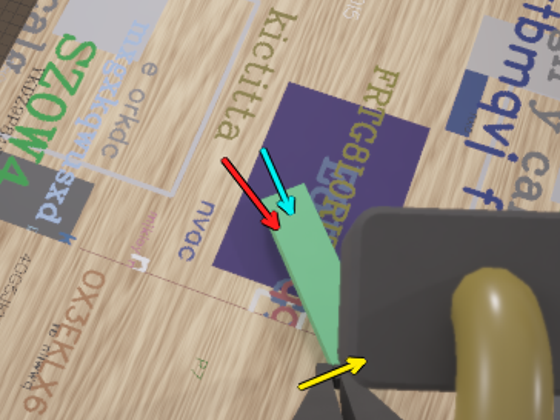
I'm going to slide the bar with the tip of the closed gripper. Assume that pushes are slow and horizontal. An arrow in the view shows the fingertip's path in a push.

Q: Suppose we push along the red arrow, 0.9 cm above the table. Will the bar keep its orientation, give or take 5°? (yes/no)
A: yes

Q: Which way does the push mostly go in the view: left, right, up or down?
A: down
